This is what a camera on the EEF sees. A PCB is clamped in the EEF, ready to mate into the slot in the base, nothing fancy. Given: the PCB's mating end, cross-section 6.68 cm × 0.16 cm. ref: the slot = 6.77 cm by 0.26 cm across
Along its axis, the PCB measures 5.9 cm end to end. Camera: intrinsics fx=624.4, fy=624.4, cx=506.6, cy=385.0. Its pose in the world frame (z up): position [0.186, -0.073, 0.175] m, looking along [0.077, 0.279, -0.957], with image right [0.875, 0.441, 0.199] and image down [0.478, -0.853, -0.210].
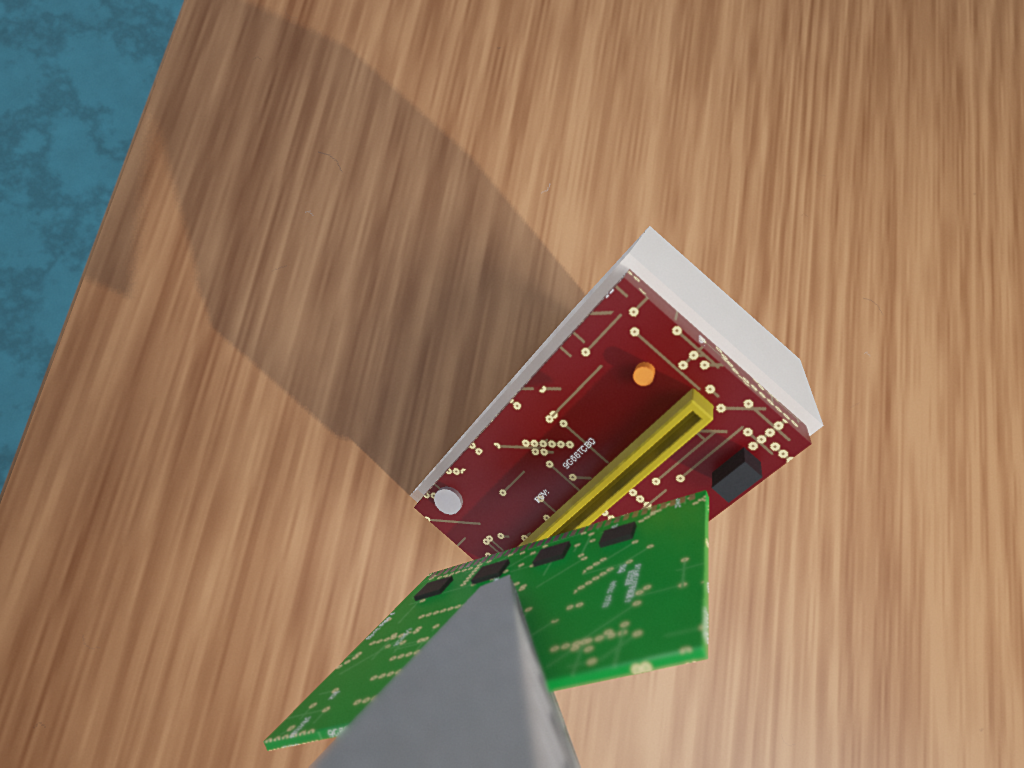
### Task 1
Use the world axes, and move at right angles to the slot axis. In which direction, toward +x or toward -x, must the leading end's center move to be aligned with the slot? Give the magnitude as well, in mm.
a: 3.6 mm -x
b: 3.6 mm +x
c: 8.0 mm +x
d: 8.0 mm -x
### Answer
b
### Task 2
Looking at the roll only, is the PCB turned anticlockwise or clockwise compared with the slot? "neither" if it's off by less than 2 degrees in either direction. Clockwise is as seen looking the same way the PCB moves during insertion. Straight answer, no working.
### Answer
Clockwise
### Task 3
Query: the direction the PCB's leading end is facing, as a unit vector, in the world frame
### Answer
[0.27, 0.52, -0.81]
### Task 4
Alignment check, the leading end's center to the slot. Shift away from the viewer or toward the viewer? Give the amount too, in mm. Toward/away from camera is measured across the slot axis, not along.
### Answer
2.6 mm toward
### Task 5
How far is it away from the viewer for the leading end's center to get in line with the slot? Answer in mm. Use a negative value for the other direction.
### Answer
-2.6
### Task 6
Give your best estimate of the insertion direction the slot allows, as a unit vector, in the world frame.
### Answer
[0.16, 0.68, -0.71]
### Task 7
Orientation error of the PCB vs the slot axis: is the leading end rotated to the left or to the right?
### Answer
Right
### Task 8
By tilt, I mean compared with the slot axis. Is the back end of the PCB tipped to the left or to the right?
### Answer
left
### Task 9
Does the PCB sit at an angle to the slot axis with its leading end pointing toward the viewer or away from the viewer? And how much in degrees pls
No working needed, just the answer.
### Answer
12.1 degrees away
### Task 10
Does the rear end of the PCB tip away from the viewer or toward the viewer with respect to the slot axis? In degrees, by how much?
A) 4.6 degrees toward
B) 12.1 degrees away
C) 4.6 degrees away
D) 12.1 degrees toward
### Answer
D
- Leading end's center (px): (557, 538)
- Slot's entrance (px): (590, 507)
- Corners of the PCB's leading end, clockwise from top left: (434, 571), (699, 491), (702, 498), (436, 578)
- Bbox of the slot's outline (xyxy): [502, 412, 700, 584]
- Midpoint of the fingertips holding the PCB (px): (505, 605)
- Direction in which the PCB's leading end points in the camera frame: [0.31, -0.14, 0.94]
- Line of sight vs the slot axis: 33.8 degrees
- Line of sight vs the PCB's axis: 25.6 degrees
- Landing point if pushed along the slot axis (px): (569, 509)
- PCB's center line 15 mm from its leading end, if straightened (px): (540, 581)
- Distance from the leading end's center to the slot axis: 5.1 mm
